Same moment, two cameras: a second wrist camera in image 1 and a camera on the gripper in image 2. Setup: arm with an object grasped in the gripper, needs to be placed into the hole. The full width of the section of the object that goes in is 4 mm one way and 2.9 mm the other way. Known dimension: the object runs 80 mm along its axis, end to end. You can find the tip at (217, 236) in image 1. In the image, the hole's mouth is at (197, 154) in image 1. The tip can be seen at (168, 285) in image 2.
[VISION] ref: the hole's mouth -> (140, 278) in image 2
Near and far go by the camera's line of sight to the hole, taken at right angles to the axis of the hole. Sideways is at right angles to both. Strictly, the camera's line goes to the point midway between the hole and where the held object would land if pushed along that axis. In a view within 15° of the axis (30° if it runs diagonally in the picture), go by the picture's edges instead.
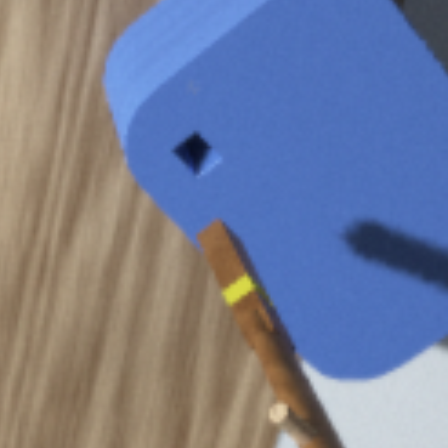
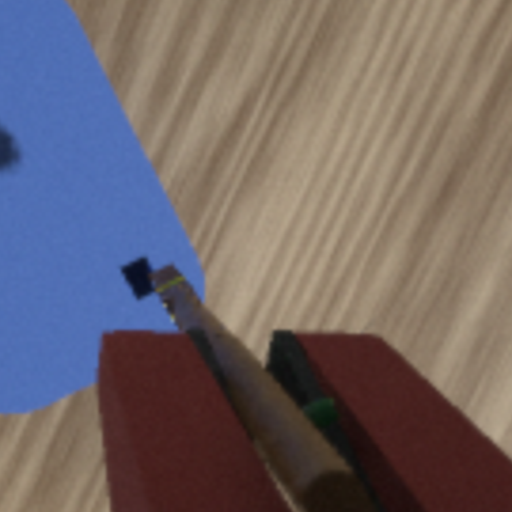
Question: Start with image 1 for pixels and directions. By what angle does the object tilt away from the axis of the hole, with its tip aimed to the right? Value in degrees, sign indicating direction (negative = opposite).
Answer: -4

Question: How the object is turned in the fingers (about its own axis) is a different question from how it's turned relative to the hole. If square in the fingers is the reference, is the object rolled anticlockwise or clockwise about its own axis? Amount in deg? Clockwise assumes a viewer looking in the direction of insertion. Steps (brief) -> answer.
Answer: Across its tip, its midline runs from (206, 244) to (229, 227)
Square in the fingers, that would run from (203, 240) to (231, 232)
So it's rolled about 29° anticlockwise
So: 29° anticlockwise

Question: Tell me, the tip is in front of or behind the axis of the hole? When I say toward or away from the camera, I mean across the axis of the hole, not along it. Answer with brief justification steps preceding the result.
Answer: Image 1: tip at (217, 236), hole at (197, 154)
Image 2: tip at (168, 285), hole at (140, 278)
Let g be the gap along the axis, d the offset away from image 1's camera, and s the offset to the right in image 1
s ≈ -1.0 mm
In image 1 it looks 8.2 mm out along the axis: 0.5 g + 0.87 d = 8.2
In image 2 it looks 2.1 mm out along the axis: 0.39 g - 0.85 d - 0.35 s = 2.1
Solving: g = 11.1 mm, d = 3.0 mm
So: behind

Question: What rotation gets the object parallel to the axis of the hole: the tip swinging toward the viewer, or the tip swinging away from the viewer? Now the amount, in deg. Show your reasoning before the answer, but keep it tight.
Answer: If it were straight, the object would be seen about 33° from end-on
It's seen about 44° from end-on
Its back end leans 44 - 33 = 11° away from the viewer, so its tip points toward the viewer
So: 11° away
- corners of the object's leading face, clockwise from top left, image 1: (195, 234), (218, 216), (240, 238), (217, 255)
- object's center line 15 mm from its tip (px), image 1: (267, 336)
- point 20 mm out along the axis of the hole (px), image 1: (235, 255)
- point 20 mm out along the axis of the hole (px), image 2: (181, 344)
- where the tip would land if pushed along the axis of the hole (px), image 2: (146, 251)
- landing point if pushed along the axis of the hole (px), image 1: (197, 181)

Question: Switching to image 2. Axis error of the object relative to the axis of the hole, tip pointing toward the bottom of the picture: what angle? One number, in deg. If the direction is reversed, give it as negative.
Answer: 10

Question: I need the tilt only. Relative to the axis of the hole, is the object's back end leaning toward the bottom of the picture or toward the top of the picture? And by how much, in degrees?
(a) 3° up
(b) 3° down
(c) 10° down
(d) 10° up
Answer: d
